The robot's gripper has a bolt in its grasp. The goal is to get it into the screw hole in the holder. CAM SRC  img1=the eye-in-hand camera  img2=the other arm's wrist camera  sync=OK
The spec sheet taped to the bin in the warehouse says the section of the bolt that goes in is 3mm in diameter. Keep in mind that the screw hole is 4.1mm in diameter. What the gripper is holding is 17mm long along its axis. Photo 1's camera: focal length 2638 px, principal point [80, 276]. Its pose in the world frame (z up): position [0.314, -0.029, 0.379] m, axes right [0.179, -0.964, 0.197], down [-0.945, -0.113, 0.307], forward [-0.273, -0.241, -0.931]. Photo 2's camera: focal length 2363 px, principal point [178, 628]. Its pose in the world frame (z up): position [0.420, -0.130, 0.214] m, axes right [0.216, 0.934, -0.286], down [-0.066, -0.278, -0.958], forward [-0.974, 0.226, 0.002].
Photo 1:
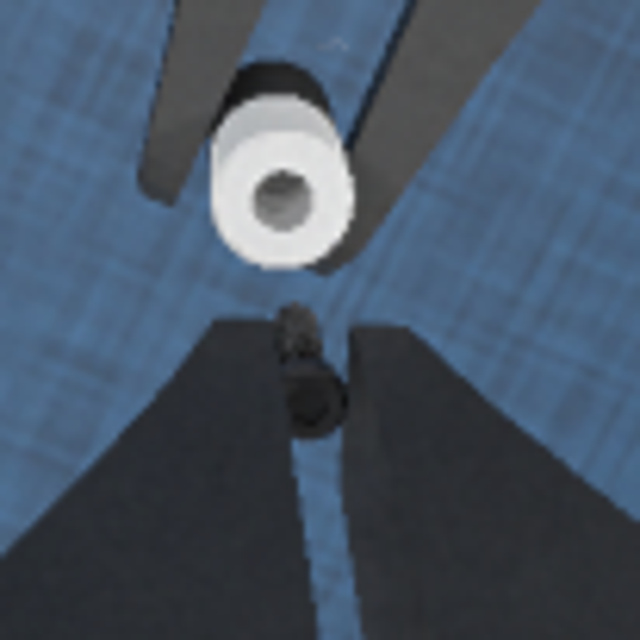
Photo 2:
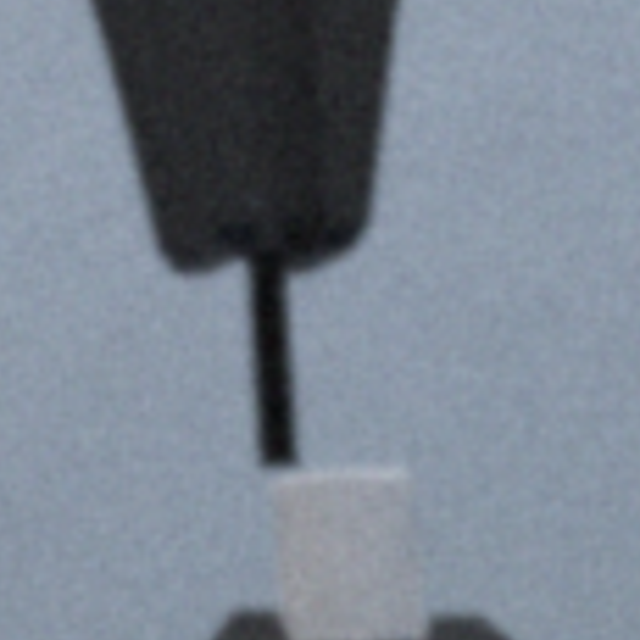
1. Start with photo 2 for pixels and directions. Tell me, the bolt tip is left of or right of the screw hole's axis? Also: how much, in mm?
left, 4 mm

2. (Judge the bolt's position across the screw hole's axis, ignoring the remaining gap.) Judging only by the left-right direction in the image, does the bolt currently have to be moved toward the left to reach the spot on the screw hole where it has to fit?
No

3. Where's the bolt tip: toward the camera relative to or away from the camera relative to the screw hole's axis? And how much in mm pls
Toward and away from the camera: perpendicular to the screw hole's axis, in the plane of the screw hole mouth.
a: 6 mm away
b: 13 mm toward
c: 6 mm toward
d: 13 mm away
a

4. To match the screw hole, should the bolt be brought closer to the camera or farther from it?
Closer
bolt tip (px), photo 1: [295, 323]
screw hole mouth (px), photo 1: [282, 201]
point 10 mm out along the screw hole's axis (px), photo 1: [289, 241]
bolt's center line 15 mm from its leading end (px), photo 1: [306, 397]
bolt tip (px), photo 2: [278, 466]
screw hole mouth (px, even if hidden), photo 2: [343, 477]
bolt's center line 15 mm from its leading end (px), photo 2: [265, 247]
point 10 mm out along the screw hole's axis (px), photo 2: [333, 324]
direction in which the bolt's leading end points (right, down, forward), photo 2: [0.06, 1.00, -0.05]
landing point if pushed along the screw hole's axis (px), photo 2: [280, 492]
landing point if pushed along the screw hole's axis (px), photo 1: [294, 315]
